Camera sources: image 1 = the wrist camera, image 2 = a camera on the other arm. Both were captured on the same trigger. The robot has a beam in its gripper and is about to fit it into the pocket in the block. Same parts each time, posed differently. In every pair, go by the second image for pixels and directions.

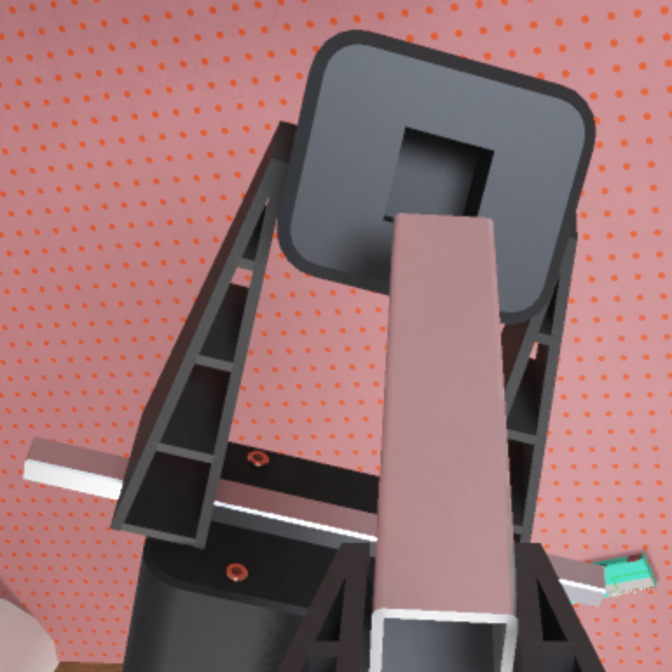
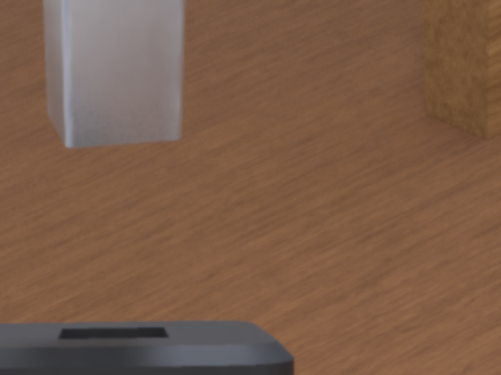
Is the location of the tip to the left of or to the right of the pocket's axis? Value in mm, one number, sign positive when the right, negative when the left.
0.3
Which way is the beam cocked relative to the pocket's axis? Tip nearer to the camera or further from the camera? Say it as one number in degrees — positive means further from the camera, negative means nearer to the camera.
23
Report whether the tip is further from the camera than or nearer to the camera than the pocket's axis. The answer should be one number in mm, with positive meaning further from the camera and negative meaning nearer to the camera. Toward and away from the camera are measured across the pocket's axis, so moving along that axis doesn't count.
-10.1
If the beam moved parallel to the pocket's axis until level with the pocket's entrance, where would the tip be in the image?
(115, 340)

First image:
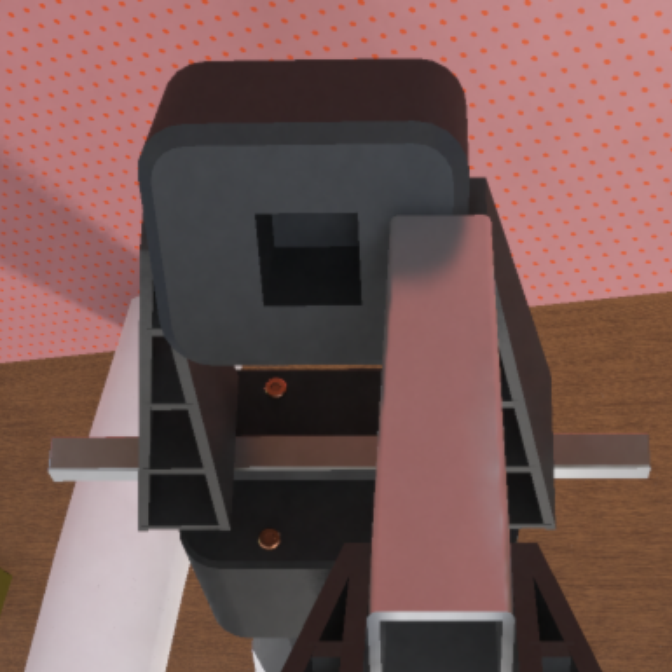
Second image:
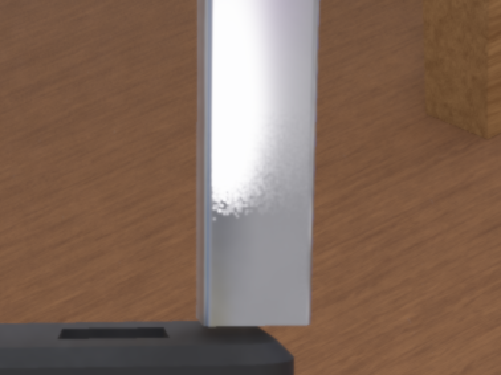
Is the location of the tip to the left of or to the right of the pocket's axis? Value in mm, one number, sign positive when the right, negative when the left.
20.0
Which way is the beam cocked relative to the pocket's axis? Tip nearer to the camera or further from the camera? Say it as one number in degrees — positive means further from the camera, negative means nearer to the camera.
0
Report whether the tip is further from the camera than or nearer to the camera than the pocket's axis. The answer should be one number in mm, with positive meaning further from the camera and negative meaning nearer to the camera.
1.6
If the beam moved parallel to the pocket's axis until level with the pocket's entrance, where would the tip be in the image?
(251, 330)

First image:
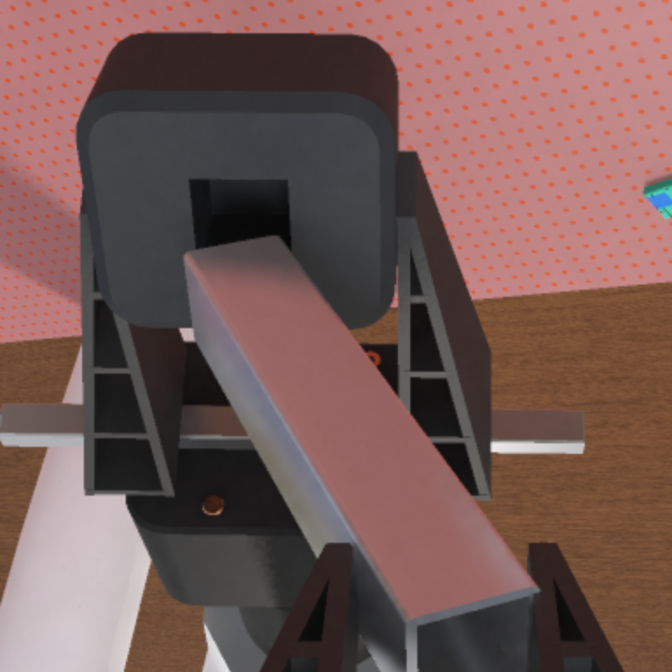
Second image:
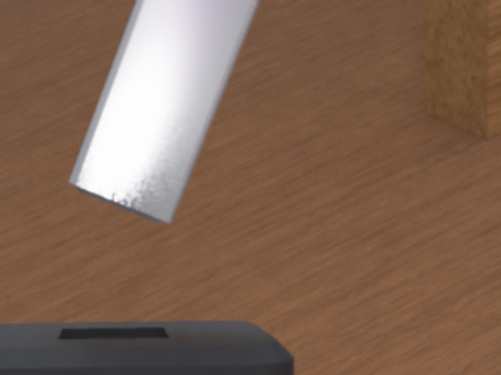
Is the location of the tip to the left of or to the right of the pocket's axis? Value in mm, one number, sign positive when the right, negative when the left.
1.1
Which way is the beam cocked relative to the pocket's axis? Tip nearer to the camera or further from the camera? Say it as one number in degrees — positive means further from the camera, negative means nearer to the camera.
-2
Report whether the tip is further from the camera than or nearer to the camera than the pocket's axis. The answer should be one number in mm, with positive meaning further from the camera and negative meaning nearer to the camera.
-1.5
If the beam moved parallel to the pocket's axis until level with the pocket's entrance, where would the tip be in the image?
(120, 333)

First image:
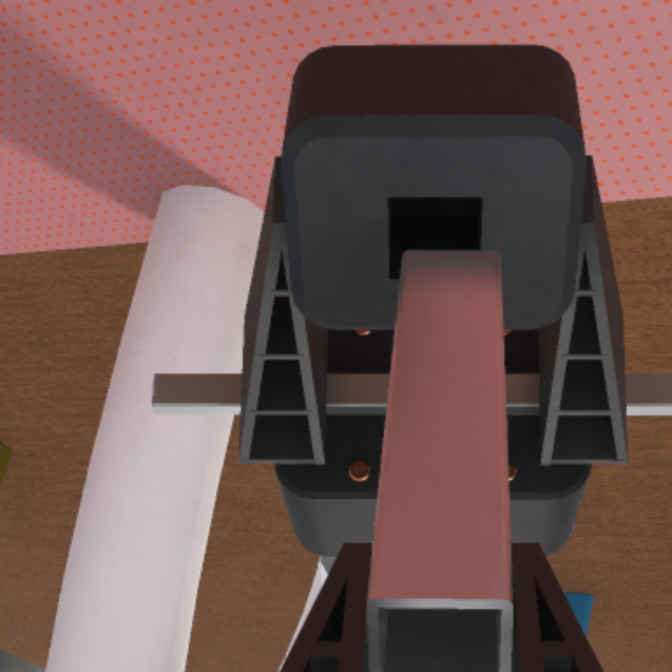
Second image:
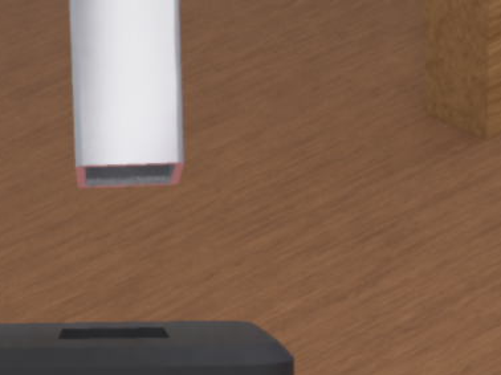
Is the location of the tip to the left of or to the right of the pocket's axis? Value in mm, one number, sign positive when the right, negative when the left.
2.5
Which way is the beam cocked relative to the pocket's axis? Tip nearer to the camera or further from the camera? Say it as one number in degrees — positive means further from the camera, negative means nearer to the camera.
-10
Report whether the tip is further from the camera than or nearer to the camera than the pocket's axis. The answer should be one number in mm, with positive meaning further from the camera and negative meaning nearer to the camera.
3.5
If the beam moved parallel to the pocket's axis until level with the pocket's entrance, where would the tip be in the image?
(130, 330)

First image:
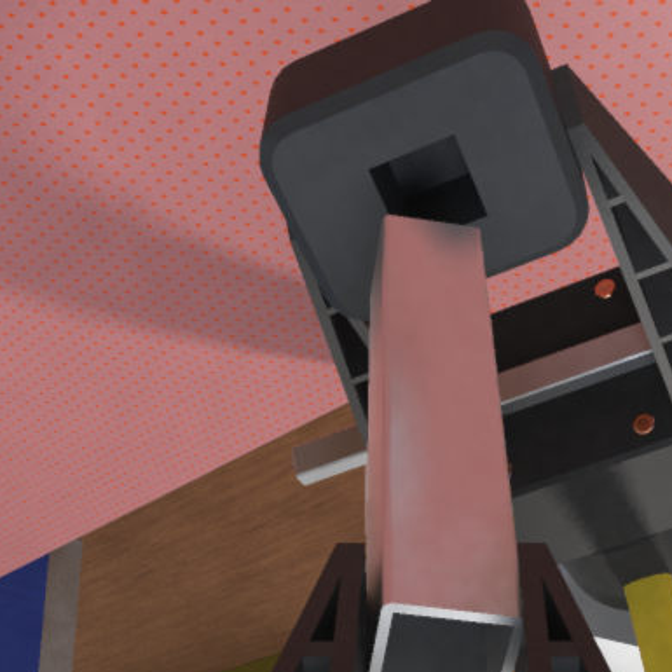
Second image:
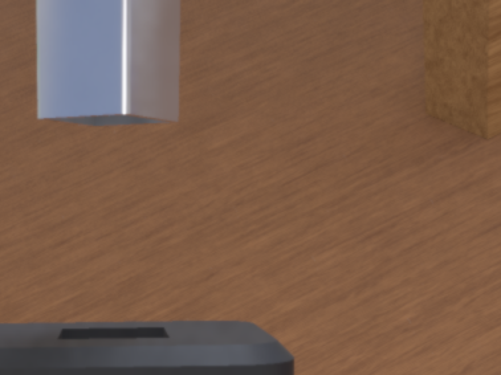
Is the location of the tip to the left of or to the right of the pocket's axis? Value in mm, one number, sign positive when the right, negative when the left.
-0.2
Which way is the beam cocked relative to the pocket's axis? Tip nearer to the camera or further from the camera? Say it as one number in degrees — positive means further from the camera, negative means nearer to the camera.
0
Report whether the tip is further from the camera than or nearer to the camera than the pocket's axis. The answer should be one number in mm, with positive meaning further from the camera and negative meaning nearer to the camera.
1.8
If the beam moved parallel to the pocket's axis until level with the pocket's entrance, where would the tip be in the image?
(112, 331)
